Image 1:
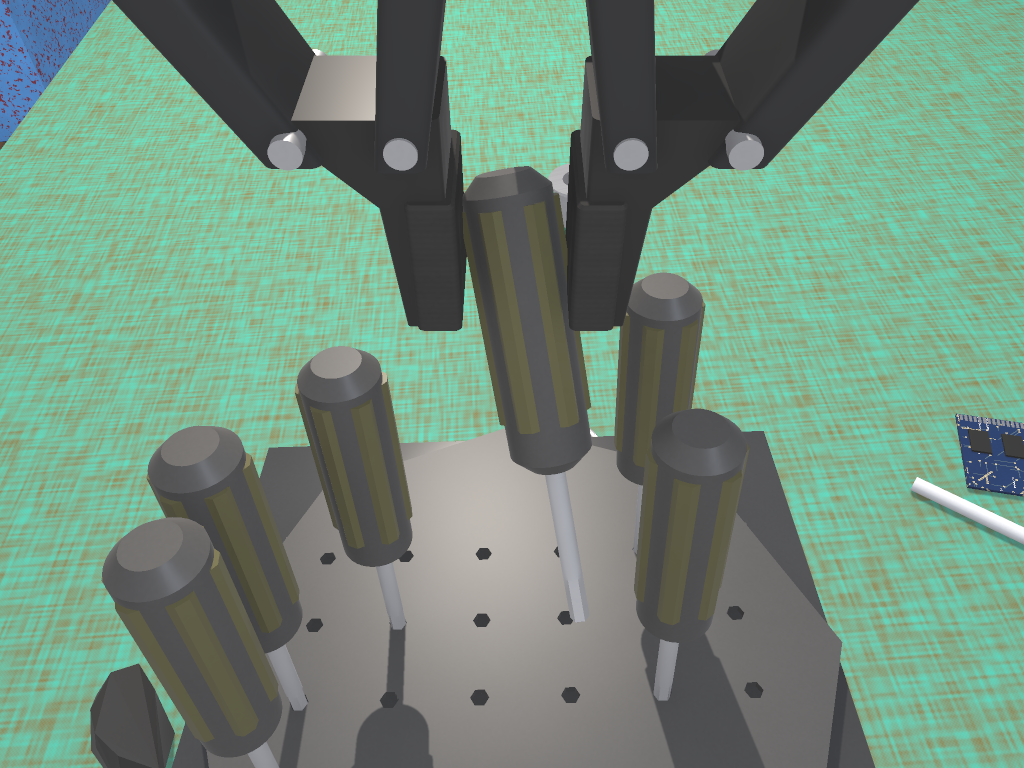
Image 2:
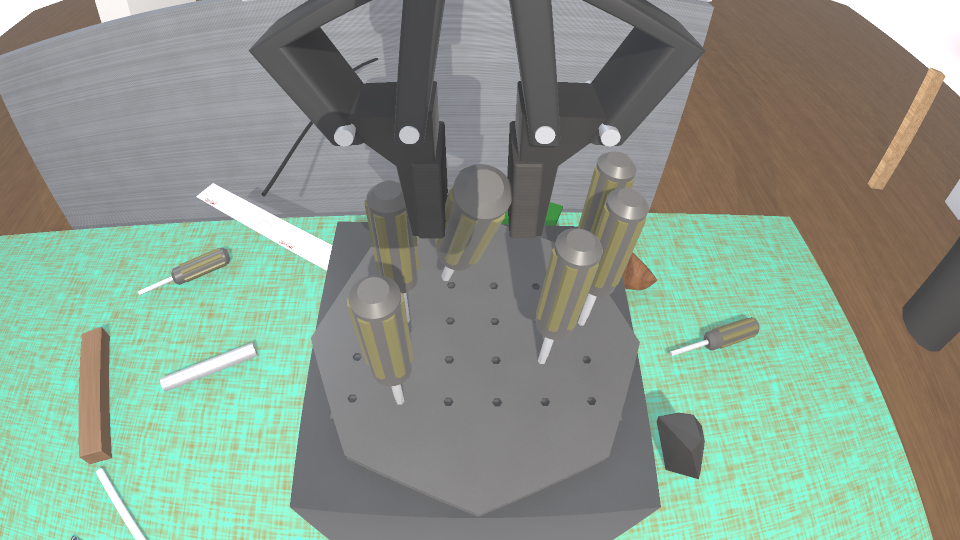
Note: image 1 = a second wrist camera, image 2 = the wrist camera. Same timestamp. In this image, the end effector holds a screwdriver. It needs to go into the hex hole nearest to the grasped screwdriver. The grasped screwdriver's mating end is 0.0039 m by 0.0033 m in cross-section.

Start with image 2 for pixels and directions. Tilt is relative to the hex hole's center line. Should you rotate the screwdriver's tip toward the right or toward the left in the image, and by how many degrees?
Toward the right, 7°

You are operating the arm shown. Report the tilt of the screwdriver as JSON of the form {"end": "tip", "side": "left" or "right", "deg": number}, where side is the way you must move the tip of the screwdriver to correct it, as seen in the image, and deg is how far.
{"end": "tip", "side": "right", "deg": 7}

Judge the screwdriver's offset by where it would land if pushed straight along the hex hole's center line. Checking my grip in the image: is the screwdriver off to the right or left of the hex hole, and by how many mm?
Left, 1.7 mm

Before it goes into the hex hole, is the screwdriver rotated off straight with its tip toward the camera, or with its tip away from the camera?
It's rotated with its tip away from the camera.

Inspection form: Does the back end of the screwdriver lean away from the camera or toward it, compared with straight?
The back end leans 21° toward the camera.

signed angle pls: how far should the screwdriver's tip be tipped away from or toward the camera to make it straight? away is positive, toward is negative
-21°

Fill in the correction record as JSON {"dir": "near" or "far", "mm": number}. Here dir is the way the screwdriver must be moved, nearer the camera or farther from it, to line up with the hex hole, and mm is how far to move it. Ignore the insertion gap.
{"dir": "near", "mm": 1.3}

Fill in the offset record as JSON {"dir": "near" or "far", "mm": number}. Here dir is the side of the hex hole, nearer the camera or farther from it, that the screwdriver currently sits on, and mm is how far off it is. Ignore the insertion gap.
{"dir": "far", "mm": 1.3}
